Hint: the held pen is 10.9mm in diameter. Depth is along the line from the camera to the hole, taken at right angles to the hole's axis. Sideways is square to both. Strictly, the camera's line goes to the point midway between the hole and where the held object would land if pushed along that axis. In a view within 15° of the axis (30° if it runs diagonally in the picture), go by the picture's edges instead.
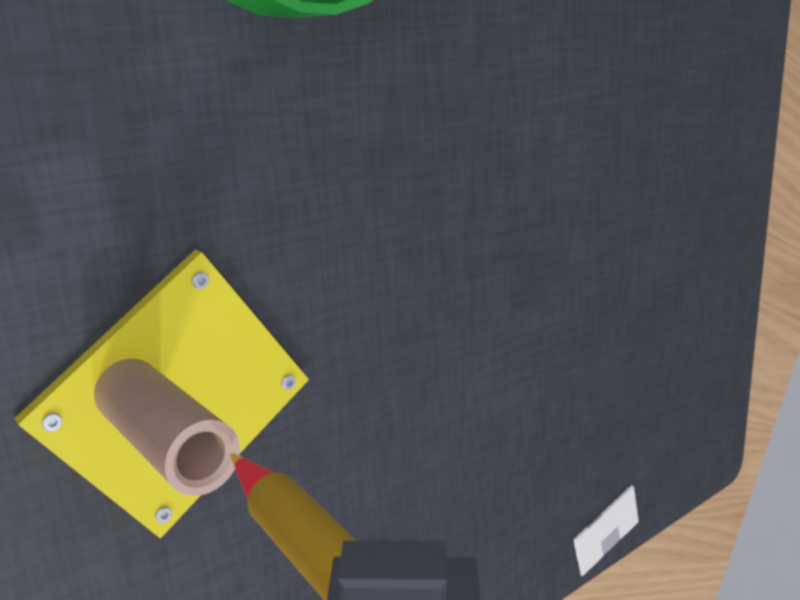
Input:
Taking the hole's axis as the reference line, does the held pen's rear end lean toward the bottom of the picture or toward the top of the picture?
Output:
down
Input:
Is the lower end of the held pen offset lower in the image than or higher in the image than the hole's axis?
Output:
higher
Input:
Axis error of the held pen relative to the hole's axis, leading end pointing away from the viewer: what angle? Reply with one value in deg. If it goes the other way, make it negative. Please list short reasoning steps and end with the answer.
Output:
If it were straight, the held pen would be seen about 36° from end-on
It's seen about 32° from end-on
Its rear end leans 36 - 32 = 4° toward the viewer, so its leading end points away from the viewer
Answer: +4
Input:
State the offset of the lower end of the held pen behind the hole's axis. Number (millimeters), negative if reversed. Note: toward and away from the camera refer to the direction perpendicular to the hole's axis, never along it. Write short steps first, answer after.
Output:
Leading end at (232, 455), hole at (203, 458)
Gap along the axis ≈ 2.0 mm
Pushed straight in, it lands at (228, 451)
Its miss has a component of 14.3 px away from the viewer
Scale that way ≈ 3.59 px/mm
Offset = 14.3 / 3.59 = 4.0 mm
Answer: +4.0
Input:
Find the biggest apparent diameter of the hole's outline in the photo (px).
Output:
55 px
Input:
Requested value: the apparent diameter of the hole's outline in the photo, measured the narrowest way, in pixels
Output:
43 px
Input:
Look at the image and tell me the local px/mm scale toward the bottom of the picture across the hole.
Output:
4.7
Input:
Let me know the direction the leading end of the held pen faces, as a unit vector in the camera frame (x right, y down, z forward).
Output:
[-0.54, -0.23, 0.81]
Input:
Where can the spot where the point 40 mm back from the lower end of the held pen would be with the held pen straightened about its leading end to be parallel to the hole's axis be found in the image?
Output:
(328, 535)
